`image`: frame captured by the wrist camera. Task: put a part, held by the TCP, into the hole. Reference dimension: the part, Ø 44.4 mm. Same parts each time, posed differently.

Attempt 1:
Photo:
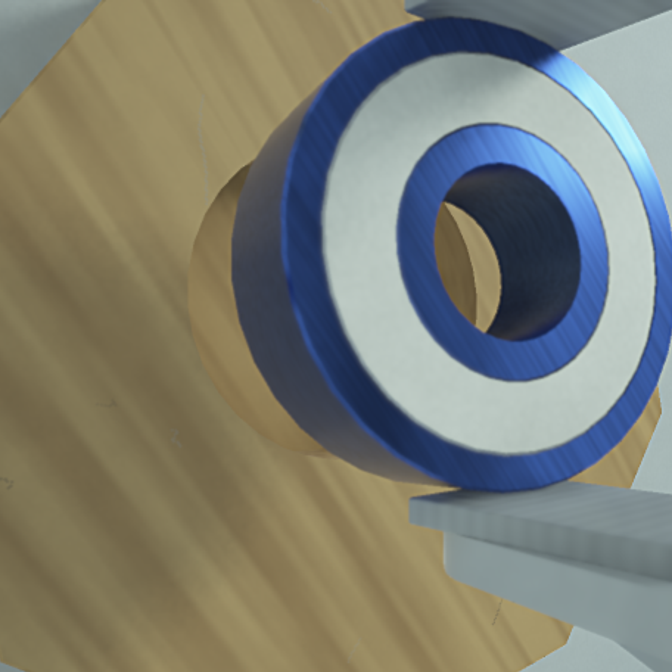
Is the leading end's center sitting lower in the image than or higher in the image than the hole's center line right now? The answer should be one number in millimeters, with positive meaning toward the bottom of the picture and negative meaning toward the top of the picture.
-1.1

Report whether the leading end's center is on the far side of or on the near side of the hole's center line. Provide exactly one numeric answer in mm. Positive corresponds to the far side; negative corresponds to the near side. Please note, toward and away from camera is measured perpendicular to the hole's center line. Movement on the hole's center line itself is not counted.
-4.9

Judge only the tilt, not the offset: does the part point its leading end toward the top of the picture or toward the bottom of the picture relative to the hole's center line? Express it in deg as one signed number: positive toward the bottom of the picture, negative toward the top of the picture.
4.7
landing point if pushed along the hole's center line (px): (316, 296)

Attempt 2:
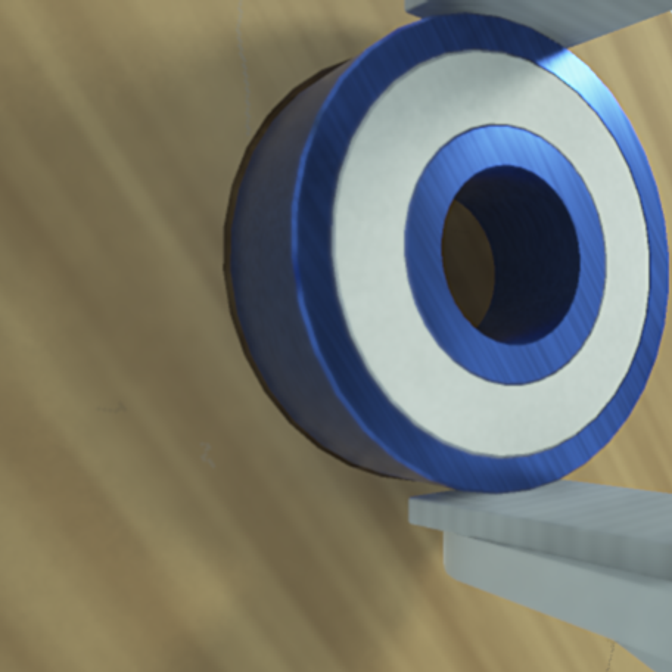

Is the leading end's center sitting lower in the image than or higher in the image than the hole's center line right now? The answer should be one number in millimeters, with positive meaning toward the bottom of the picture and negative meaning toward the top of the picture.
0.2

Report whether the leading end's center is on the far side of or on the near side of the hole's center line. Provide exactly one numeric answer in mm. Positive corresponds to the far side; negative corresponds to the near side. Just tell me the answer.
0.2

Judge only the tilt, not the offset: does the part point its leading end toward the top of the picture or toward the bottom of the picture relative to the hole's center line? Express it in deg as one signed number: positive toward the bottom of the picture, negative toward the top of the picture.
0.0
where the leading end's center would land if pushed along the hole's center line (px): (432, 270)

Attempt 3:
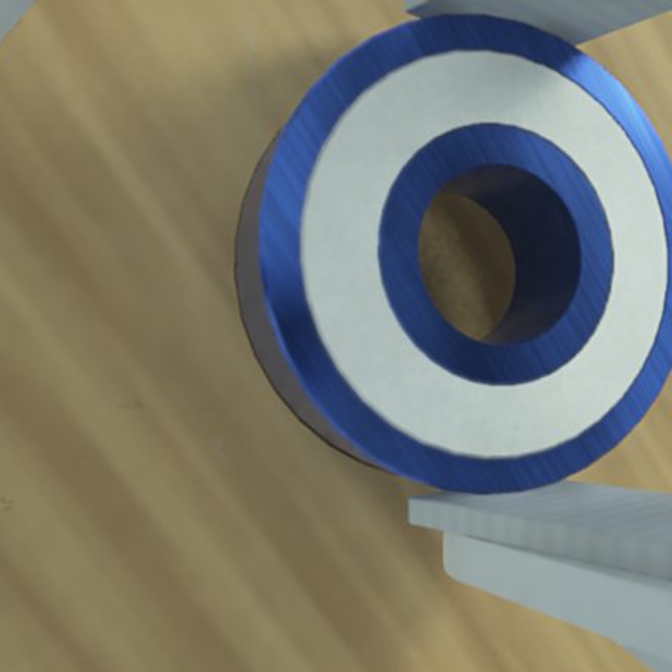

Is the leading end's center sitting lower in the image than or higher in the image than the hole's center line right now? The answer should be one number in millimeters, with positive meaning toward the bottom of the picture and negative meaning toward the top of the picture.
-0.2

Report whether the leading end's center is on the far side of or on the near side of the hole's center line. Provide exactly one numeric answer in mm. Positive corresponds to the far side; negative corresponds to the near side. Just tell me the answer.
-0.4

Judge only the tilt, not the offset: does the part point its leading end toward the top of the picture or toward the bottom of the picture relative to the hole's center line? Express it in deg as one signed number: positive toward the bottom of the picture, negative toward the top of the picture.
-0.1
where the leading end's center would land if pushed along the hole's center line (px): (444, 271)

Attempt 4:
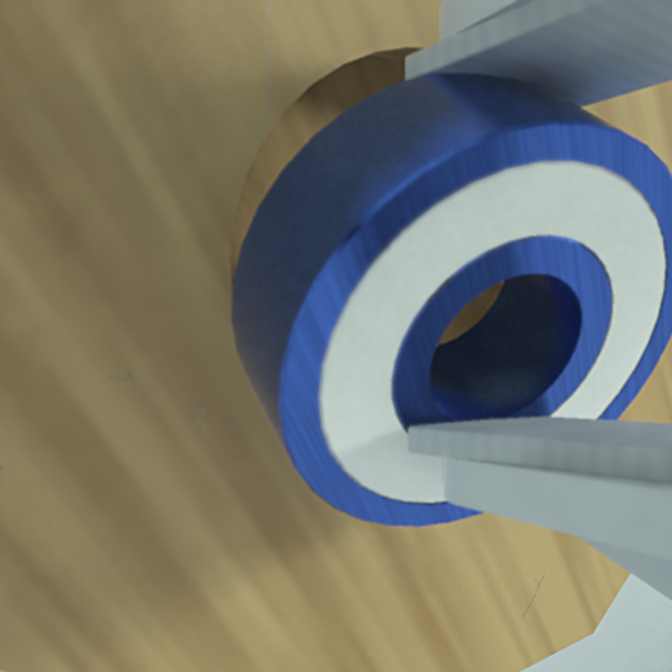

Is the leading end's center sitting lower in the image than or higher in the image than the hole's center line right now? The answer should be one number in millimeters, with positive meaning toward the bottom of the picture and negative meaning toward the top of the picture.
2.0

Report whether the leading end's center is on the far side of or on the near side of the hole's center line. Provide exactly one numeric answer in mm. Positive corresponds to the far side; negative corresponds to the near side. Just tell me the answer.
-2.2

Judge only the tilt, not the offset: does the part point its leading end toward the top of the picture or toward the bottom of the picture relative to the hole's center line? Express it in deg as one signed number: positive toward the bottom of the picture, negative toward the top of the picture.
-18.7
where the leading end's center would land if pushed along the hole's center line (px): (404, 270)
